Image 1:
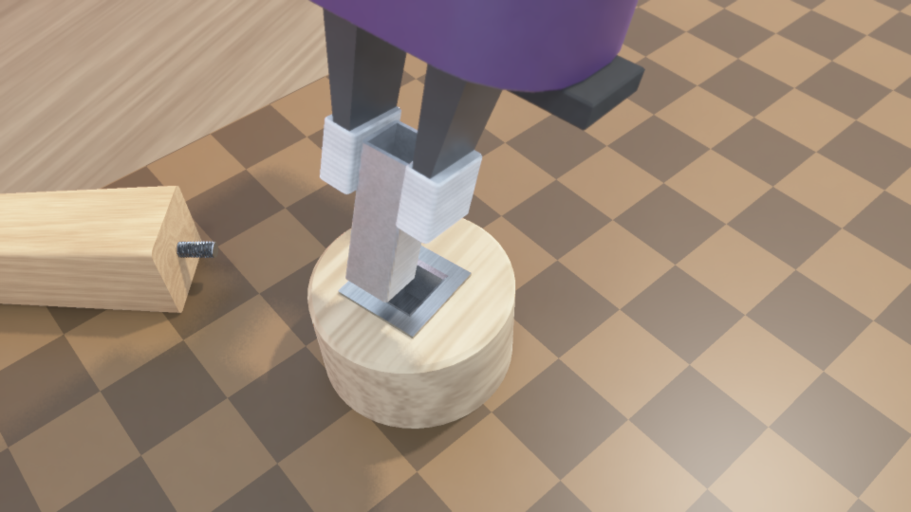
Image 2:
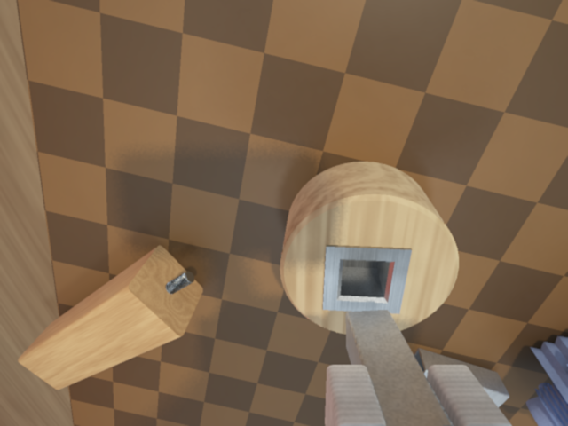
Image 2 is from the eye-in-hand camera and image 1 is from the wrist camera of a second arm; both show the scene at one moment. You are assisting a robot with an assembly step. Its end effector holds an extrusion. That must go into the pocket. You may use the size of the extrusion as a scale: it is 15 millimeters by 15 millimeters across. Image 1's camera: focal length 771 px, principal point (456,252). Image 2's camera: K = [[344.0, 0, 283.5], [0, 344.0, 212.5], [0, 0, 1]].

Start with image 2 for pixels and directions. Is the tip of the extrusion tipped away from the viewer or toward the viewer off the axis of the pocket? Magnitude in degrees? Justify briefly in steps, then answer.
If it were straight, the extrusion would be seen about 46° from end-on
It's seen about 35° from end-on
Its rear end leans 46 - 35 = 11° toward the viewer, so its tip points away from the viewer
Final answer: 11 degrees away

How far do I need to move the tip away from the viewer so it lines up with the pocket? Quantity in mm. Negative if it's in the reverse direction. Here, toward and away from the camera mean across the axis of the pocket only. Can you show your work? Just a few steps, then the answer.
Image 2: tip at (367,329), pocket at (364,281)
Image 1: tip at (380,277), pocket at (405,281)
Let g be the gap along the axis, d the offset away from image 2's camera, and s the offset to the right in image 2
s ≈ -1.8 mm
In image 2 it looks 16.3 mm out along the axis: 0.63 g + 0.77 d + 0.01 s = 16.3
In image 1 it looks 2.2 mm out along the axis: 0.63 g - 0.66 d - 0.41 s = 2.2
Solving: g = 13.2 mm, d = 10.4 mm
Final answer: -10.4

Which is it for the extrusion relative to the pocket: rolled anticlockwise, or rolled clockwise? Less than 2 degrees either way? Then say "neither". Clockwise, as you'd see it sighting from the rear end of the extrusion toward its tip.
Anticlockwise

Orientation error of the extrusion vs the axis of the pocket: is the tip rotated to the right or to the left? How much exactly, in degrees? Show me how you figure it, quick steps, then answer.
Tip at (367,329)
30 mm back along its center line: (394,395)
If it were straight, that would be at (381,413)
The difference has a component of 16.0 px to the right
At about 3.81 px/mm, that's 16.0 / 3.81 = 4.2 mm
Its rear end leans asin(4.2 / 30) = 8° that way, so its tip points to the left
Final answer: 8 degrees left

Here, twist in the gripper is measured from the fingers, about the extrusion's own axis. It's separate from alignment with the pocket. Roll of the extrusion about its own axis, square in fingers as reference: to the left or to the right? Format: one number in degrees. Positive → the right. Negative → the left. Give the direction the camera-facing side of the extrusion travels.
-3

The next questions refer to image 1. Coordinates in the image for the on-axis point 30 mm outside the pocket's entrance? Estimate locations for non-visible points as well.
(396,215)

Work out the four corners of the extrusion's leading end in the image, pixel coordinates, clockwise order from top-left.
(343,277), (375,252), (416,276), (385,303)

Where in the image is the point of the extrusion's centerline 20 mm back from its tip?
(389,224)

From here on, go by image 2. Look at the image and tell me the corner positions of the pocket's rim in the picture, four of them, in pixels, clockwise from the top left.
(343,262), (390,264), (384,300), (340,297)

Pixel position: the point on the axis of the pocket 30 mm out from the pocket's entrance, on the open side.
(376,347)

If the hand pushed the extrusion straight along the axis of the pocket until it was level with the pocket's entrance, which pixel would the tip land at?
(363,303)

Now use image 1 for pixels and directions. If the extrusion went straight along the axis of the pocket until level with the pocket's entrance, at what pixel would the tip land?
(384,304)

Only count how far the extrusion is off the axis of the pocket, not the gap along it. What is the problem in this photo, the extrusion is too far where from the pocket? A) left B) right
A

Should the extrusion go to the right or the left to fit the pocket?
It should go to the right.
